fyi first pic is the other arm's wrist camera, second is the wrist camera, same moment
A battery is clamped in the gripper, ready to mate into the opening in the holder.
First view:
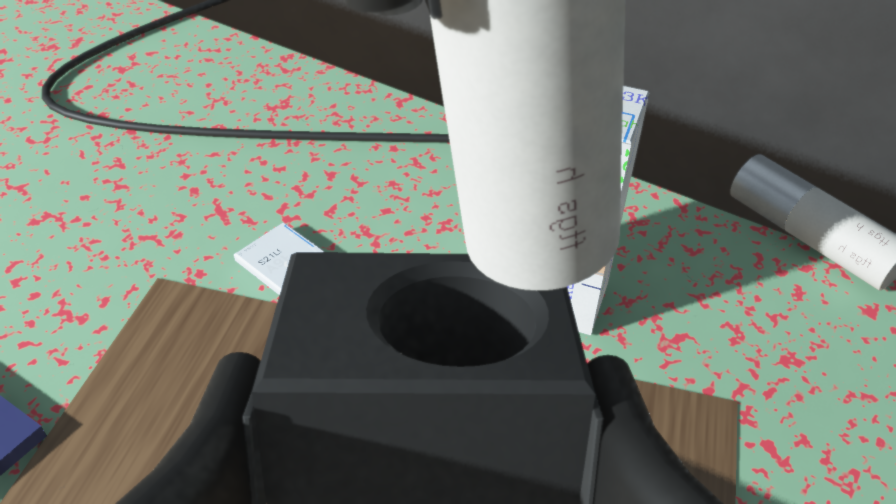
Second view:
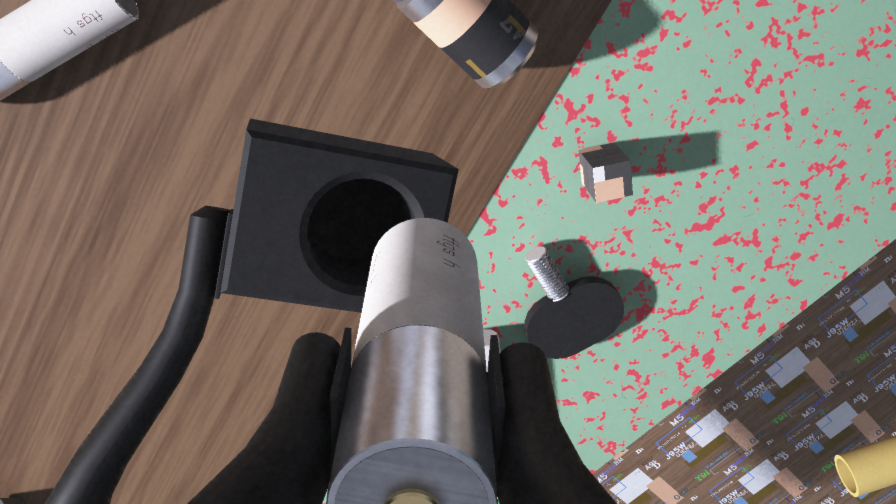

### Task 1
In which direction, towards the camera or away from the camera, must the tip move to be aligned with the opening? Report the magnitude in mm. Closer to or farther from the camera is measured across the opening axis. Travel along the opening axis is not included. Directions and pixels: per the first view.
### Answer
away, 0.5 mm
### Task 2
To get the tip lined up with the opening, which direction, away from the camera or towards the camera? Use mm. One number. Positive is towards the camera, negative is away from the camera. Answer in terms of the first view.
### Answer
-0.5
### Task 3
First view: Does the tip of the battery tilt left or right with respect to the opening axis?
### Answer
right
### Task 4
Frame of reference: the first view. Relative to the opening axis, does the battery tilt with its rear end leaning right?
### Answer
no
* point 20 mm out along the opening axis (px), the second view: (375, 256)
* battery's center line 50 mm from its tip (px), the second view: (417, 414)
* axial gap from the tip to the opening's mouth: 13.5 mm
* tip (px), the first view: (541, 236)
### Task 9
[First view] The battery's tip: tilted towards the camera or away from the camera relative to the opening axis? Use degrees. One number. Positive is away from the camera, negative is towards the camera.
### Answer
+14
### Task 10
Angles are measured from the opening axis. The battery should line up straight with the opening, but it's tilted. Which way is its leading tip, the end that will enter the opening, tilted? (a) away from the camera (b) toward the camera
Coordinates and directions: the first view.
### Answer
a
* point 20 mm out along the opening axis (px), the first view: (461, 187)
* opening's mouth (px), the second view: (363, 234)
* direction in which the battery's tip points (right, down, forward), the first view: [0.13, 0.71, 0.69]
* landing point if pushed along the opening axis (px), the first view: (534, 316)
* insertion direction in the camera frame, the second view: [-0.20, -0.23, 0.95]
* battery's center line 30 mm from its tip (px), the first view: (529, 42)
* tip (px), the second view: (424, 266)
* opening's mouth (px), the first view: (457, 309)
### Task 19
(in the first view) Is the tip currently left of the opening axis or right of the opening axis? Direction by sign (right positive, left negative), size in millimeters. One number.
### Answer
+11.3
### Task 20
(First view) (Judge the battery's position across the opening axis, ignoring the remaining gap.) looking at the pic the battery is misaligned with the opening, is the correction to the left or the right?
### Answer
to the left
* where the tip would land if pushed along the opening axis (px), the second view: (413, 250)
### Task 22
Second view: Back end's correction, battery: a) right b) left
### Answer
a
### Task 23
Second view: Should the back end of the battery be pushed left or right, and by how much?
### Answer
Right, 11°
